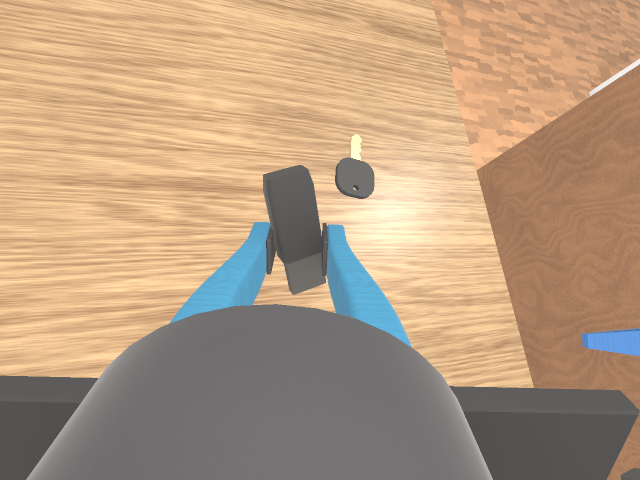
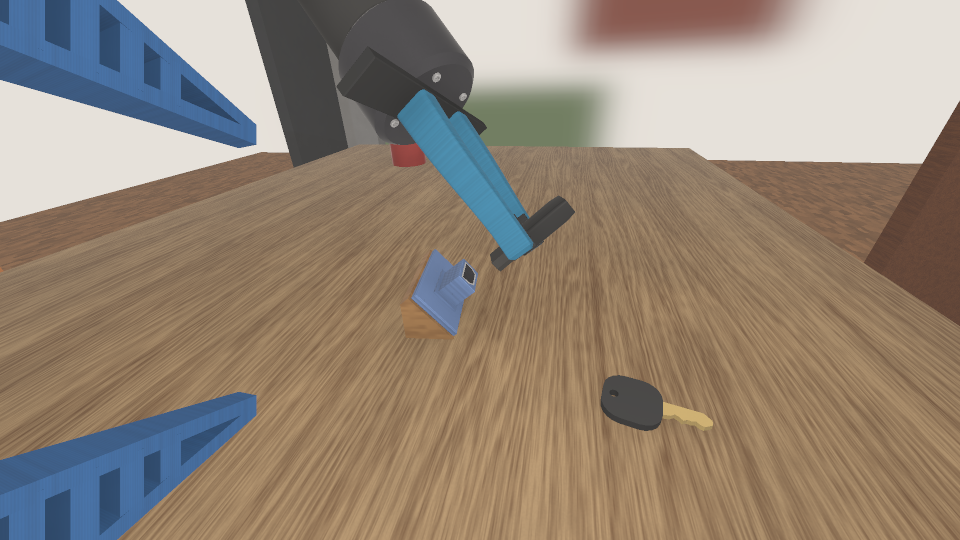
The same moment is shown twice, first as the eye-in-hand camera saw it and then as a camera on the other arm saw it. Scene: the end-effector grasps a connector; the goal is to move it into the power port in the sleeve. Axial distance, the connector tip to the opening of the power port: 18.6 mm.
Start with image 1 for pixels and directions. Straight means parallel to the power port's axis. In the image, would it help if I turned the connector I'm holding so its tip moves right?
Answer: No
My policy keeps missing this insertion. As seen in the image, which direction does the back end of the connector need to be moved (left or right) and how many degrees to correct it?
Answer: Right, 10.5 degrees
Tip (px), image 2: (495, 263)
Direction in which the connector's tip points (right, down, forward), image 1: [0.14, 0.88, 0.46]
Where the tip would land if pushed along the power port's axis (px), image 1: (305, 320)
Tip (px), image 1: (306, 284)
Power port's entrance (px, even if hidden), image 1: (298, 325)
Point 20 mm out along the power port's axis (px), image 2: (494, 255)
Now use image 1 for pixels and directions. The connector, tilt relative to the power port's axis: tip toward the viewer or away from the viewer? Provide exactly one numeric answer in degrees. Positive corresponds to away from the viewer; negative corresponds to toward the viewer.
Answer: 4.6
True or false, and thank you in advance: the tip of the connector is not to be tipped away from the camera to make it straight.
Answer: True
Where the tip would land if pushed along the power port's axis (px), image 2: (471, 280)
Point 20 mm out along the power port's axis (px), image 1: (299, 286)
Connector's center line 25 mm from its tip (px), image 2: (528, 235)
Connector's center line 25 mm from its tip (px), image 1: (297, 234)
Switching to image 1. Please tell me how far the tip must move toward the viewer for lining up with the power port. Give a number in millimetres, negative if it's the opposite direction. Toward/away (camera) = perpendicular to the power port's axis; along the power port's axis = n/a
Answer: 3.9
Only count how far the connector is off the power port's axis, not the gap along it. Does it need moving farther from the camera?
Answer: No.
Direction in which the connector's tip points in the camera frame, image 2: [-0.75, 0.63, 0.21]
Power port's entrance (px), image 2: (469, 274)
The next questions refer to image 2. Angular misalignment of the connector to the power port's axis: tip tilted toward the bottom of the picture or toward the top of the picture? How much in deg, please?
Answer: 3.8° down
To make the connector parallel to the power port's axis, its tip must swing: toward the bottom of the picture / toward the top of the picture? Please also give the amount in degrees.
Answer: 3.8° up
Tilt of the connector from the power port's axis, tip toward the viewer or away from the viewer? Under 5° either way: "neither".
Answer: Toward
